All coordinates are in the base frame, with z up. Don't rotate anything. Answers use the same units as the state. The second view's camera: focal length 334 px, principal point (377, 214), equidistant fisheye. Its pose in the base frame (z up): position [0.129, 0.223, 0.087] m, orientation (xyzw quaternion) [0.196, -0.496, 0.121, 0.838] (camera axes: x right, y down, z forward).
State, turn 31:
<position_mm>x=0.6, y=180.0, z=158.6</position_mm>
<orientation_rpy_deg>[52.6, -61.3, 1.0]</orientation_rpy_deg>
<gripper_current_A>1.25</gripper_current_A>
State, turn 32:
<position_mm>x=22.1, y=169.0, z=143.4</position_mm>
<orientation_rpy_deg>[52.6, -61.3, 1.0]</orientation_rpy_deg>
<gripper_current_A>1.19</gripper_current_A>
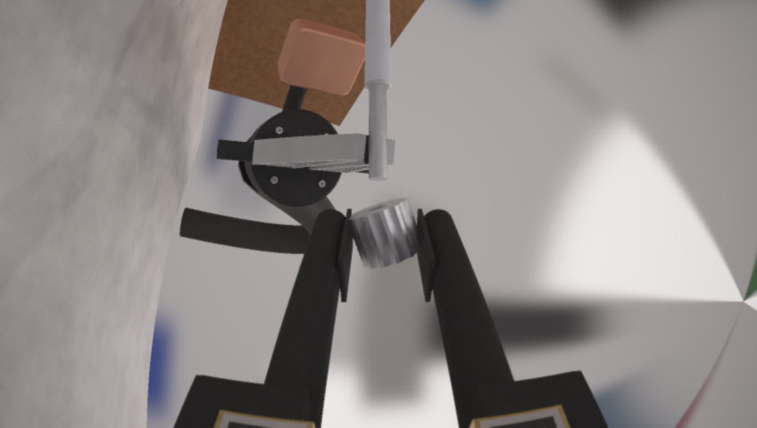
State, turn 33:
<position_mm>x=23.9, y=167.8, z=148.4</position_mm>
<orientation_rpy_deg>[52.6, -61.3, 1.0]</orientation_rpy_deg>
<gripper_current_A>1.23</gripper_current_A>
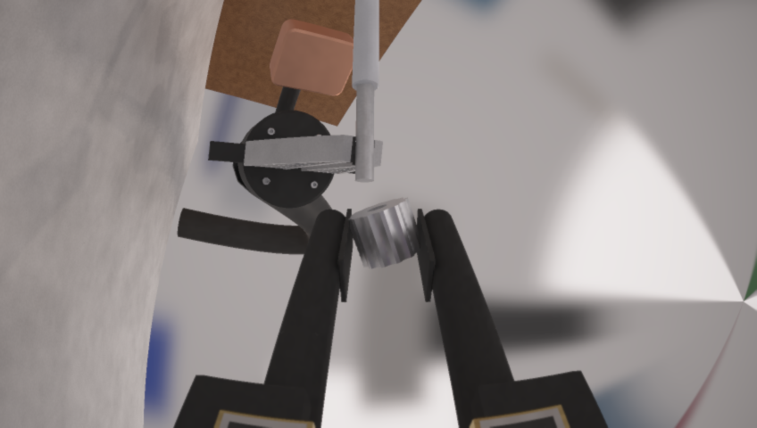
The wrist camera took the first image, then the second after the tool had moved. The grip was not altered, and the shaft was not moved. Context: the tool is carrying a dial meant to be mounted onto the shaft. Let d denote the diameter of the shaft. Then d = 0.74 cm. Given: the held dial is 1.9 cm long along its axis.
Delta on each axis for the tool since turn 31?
x=23.3, y=-12.2, z=-10.2
